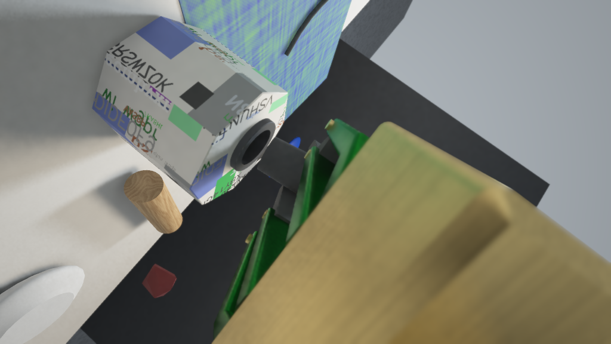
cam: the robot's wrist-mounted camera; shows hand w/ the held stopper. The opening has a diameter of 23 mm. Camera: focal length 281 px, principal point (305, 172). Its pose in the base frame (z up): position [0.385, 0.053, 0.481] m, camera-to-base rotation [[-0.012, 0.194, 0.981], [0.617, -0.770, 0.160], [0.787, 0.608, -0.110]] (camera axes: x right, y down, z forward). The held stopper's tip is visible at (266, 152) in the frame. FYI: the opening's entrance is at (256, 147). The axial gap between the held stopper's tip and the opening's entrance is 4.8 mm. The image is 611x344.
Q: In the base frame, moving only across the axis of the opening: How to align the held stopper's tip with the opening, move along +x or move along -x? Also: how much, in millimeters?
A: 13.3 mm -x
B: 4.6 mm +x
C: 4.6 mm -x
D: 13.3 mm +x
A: C
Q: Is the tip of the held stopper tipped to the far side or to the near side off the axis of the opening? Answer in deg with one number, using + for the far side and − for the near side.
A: -8
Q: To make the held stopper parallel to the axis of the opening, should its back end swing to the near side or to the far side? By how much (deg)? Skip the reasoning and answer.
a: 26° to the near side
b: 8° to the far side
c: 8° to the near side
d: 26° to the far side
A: c
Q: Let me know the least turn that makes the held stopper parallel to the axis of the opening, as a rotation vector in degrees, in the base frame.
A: [9, -7, 0]
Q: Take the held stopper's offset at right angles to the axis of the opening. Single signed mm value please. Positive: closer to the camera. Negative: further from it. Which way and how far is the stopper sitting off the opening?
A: -4.8
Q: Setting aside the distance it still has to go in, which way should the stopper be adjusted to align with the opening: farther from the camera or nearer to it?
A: Nearer
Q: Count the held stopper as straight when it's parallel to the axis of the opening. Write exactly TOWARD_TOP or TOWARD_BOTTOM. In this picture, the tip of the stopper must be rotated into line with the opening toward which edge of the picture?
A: TOWARD_TOP
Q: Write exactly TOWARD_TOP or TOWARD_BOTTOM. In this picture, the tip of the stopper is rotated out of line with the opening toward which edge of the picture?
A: TOWARD_BOTTOM
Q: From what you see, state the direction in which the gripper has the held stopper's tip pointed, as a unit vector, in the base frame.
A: [-0.12, -0.16, -0.98]
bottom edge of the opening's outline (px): (243, 164)
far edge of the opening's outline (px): (261, 151)
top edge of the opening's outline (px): (269, 130)
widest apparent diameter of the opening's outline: 43 px
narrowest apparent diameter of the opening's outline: 13 px
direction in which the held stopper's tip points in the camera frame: [-0.87, -0.49, -0.03]
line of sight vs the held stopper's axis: 83°
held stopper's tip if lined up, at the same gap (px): (263, 153)
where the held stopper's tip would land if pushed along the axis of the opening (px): (259, 147)
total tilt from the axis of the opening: 12°
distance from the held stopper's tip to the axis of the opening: 4.9 mm
